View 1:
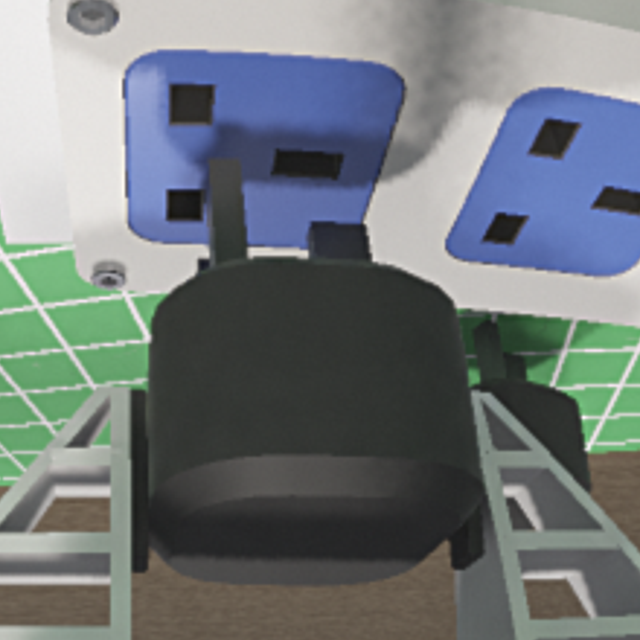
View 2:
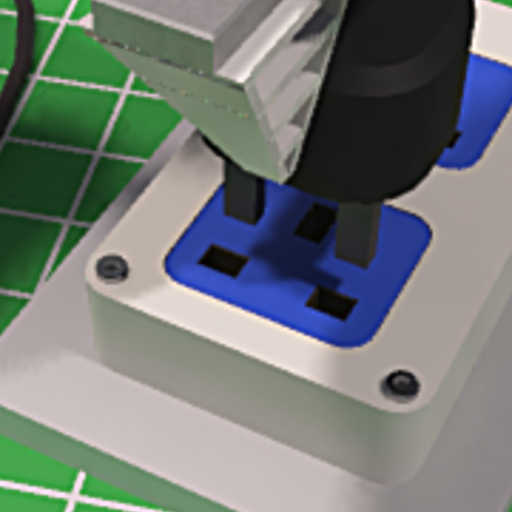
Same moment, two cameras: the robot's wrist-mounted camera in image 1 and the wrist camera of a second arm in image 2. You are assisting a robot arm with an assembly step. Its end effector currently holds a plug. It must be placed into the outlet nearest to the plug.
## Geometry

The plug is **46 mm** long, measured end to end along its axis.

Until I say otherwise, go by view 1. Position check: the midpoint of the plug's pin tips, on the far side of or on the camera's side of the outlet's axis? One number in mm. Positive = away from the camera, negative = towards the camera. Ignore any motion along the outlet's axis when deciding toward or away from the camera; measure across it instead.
3.0

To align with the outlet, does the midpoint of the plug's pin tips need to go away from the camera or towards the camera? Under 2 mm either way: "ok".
Towards

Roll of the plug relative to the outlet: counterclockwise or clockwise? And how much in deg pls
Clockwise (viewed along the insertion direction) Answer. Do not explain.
Clockwise, 1°

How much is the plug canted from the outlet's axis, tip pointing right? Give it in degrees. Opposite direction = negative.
-1

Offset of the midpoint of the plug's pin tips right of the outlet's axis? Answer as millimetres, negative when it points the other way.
3.1

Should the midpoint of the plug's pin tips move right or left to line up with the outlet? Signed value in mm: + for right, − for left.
-3.1

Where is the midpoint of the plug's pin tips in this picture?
[283, 225]

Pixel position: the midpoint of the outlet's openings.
[255, 161]

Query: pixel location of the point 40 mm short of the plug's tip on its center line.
[305, 499]

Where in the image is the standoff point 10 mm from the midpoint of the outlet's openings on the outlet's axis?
[260, 216]

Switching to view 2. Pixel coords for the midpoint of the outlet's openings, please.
[299, 247]

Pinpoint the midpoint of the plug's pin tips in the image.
[322, 204]

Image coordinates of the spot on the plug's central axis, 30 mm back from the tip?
[331, 73]

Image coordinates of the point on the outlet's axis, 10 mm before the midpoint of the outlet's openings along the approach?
[301, 210]

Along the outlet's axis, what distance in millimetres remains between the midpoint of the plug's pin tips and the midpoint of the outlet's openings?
9.5 mm

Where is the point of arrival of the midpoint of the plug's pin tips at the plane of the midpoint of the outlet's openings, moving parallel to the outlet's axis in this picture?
[319, 240]

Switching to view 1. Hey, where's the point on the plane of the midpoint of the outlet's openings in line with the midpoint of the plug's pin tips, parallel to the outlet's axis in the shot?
[278, 173]
